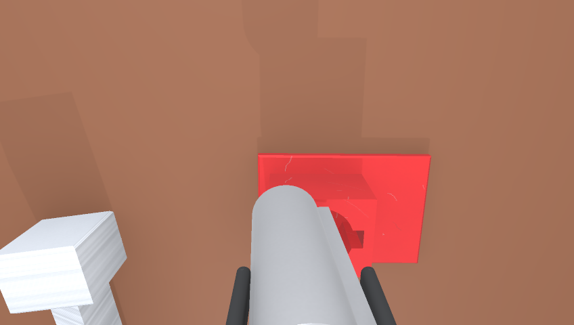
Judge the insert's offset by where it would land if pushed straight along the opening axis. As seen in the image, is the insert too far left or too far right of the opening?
Too far left

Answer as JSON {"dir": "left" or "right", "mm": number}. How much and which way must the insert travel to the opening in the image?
{"dir": "right", "mm": 11.5}

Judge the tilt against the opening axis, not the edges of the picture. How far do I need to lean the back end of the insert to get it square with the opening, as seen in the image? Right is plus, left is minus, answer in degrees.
-3.5°

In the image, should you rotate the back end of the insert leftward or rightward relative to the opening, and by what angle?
Leftward, 3.5°

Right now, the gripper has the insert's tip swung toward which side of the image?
Left

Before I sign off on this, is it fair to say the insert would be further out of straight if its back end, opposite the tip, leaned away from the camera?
Yes

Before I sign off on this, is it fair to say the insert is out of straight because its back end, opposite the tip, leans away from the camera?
Yes

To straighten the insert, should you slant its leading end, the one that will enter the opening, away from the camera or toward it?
away

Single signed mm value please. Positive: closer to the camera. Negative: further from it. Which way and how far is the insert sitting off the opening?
12.9
